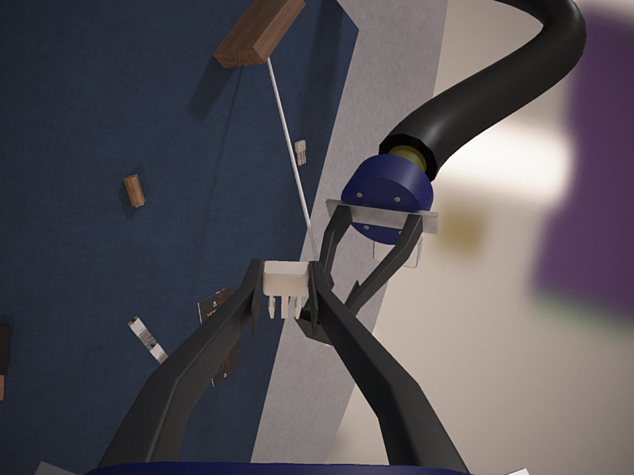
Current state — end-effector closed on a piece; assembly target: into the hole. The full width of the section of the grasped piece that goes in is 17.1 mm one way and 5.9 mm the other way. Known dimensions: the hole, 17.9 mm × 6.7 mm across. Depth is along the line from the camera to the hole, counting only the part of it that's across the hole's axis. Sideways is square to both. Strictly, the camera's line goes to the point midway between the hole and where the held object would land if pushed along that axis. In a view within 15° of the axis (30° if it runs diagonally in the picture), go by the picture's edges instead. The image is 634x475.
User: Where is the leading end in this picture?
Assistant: [284, 314]
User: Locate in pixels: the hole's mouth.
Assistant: [310, 316]
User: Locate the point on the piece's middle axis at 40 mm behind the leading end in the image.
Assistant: [285, 269]
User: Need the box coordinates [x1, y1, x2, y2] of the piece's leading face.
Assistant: [270, 308, 298, 319]
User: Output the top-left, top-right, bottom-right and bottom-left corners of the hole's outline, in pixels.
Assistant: [301, 308], [325, 316], [320, 325], [296, 317]
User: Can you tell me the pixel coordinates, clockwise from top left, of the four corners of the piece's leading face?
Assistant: [270, 308], [298, 309], [298, 319], [270, 318]
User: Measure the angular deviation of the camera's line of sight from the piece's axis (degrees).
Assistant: 30°
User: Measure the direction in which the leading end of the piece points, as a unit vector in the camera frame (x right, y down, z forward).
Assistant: [-0.09, 0.68, 0.73]
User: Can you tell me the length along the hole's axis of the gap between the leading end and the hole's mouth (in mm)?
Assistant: 25.0 mm
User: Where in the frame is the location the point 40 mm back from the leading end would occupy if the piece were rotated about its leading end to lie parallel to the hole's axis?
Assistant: [254, 269]
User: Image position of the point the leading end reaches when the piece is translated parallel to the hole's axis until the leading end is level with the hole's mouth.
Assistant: [298, 334]
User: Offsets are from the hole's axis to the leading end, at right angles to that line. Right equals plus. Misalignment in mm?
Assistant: -12.2 mm
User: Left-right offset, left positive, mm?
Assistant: 12.2 mm
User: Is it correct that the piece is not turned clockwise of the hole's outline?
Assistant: Yes
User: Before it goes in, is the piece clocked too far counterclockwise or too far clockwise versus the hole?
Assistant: counterclockwise
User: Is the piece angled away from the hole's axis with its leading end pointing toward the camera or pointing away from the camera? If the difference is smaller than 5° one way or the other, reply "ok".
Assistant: away
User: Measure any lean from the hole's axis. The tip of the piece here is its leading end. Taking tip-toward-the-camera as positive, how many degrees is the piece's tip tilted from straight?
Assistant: -12 degrees
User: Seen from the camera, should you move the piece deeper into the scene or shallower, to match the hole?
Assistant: Deeper
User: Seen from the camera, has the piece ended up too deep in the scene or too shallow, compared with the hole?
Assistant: Too shallow
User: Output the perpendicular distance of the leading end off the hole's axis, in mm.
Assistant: 13.9 mm
